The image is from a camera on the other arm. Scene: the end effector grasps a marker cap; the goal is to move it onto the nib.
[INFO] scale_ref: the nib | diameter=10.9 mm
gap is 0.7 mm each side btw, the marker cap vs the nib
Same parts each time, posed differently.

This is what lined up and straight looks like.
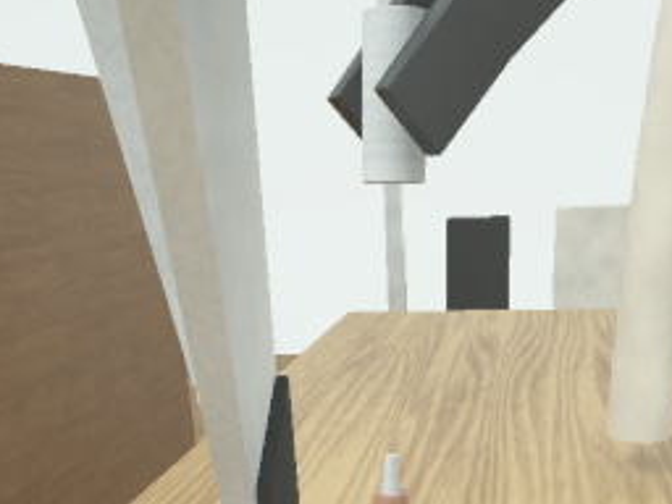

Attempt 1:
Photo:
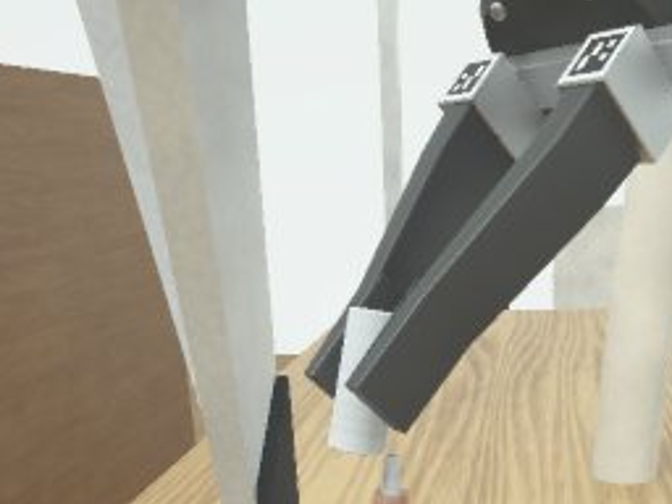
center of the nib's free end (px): (391, 454)

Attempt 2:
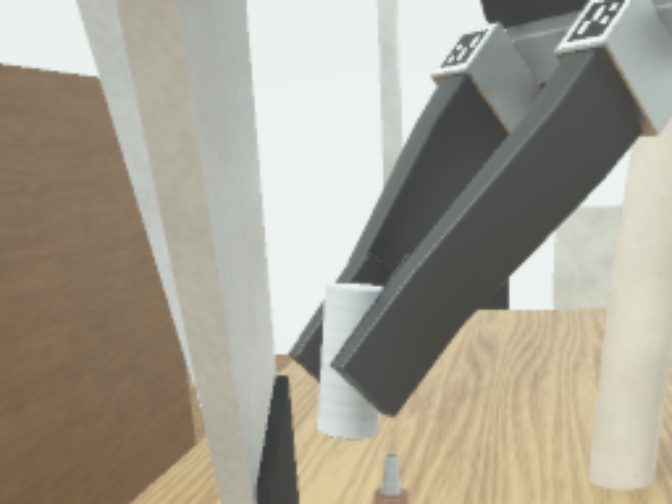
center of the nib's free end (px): (391, 454)

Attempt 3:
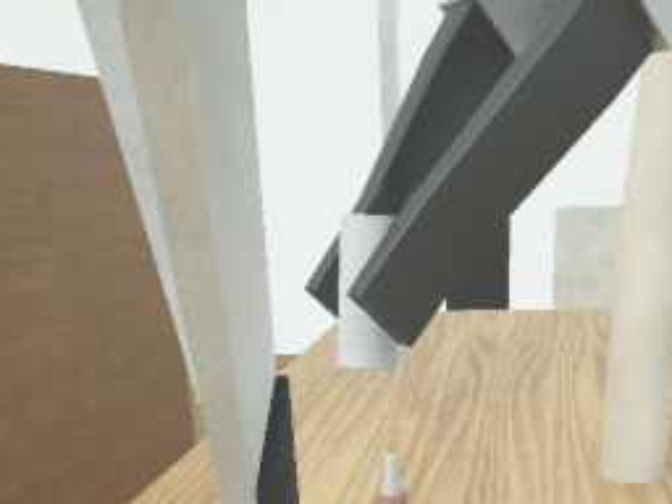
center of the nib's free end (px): (391, 454)
